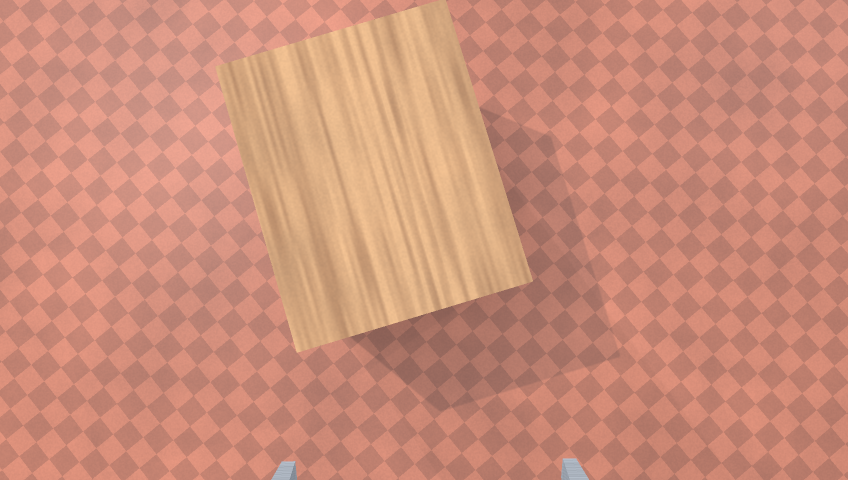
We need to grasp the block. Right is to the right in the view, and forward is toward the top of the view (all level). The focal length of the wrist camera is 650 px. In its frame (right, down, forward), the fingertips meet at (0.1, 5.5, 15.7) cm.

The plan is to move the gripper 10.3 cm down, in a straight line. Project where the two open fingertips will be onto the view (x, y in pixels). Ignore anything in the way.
(348, 395) and (508, 393)

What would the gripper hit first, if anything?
The table

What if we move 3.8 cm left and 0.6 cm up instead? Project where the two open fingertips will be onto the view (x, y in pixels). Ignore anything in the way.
(127, 477) and (402, 474)

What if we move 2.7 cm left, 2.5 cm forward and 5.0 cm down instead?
(244, 345) and (444, 343)

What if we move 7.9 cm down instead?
(339, 407) and (516, 405)

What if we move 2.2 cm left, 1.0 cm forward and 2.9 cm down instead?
(238, 404) and (461, 402)

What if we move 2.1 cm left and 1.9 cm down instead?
(232, 450) and (469, 447)
